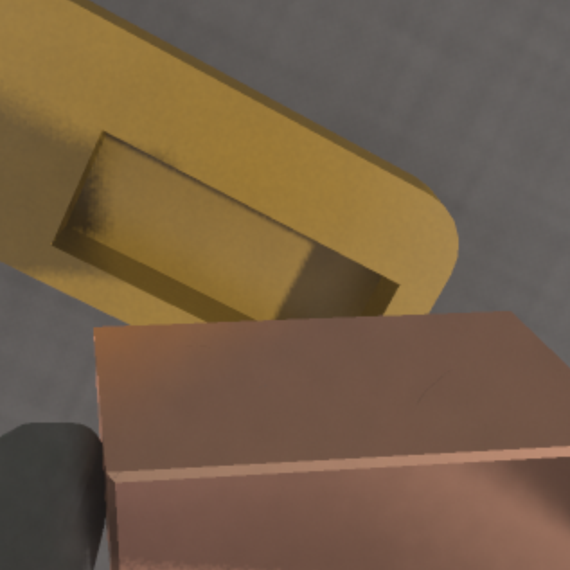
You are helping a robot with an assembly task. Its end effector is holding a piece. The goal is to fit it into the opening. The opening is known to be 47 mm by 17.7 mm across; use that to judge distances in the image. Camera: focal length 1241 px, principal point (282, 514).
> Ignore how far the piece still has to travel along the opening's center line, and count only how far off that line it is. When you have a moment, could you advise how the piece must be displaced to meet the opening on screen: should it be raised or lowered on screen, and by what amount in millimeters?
Raised, 2.6 mm

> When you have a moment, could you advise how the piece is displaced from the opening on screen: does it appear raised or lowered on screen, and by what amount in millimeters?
Lowered, 2.6 mm

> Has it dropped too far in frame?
Yes

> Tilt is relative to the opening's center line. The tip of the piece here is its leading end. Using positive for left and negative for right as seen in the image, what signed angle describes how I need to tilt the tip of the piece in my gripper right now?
-8.3°

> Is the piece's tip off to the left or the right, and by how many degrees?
The left, 8.3°

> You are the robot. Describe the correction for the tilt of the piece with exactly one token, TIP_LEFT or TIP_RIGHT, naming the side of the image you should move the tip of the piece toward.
TIP_RIGHT

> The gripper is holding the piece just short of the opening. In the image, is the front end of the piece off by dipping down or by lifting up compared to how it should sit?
up

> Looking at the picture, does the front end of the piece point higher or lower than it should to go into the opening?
higher

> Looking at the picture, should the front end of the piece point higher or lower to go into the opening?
lower

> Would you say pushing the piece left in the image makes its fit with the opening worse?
No

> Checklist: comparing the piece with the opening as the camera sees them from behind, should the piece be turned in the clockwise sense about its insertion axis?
Yes
